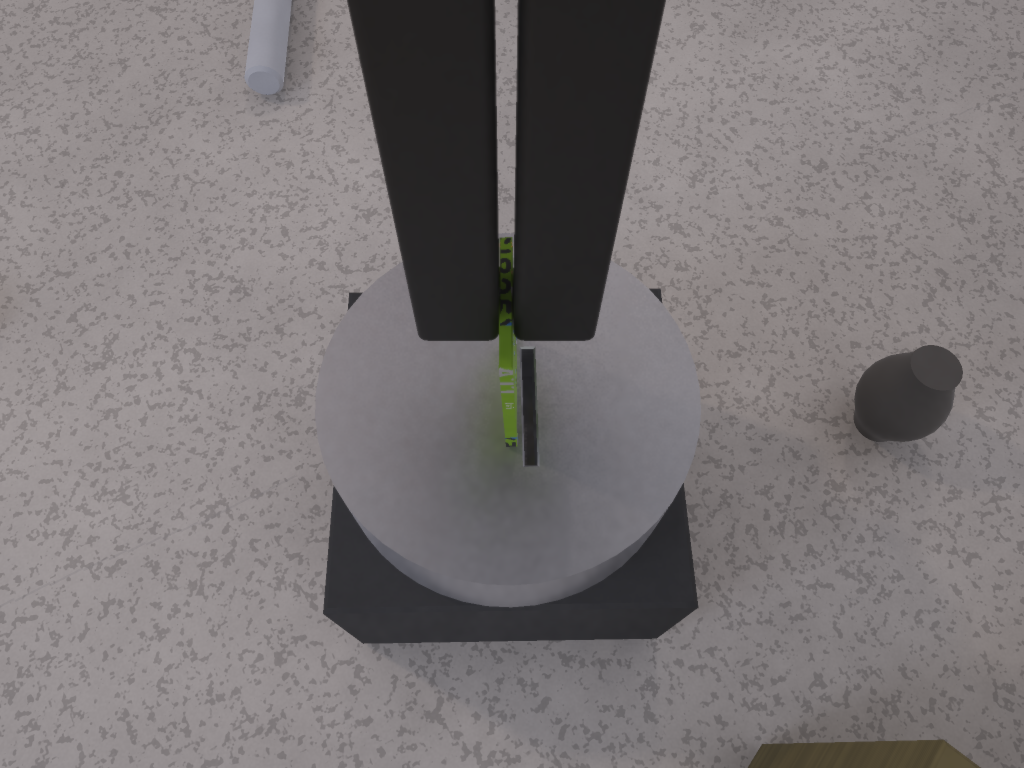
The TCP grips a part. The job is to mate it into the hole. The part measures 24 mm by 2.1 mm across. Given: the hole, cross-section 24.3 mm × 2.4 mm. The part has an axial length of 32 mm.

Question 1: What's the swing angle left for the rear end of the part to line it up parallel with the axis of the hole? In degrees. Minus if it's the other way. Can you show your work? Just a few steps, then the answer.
Leading end at (511, 388)
30 mm back along its center line: (506, 306)
If it were straight, that would be at (512, 308)
The difference has a component of 6.5 px left
At about 6.36 px/mm, that's 6.5 / 6.36 = 1.0 mm
Its rear end leans asin(1.0 / 30) = 2° that way, so its leading end points right
So: -2
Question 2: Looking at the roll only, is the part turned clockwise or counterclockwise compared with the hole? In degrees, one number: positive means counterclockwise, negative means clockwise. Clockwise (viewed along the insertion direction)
-1
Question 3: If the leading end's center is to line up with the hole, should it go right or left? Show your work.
Leading end at (511, 388), hole at (529, 404)
Gap along the axis ≈ 0.3 mm
Pushed straight in, it lands at (511, 389)
Its miss has a component of 18.4 px left
Scale that way ≈ 5.22 px/mm
Offset = 18.4 / 5.22 = 3.5 mm
So: Right
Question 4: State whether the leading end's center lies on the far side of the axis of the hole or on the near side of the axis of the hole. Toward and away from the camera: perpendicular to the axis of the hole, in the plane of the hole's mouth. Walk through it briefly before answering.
Leading end at (511, 388), hole at (529, 404)
Gap along the axis ≈ 0.3 mm
Pushed straight in, it lands at (511, 389)
Its miss has a component of 14.4 px to the far side
Scale that way ≈ 4.75 px/mm
Offset = 14.4 / 4.75 = 3.0 mm
So: Far side
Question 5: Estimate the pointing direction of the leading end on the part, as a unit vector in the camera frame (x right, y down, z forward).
[0.03, 0.43, 0.90]
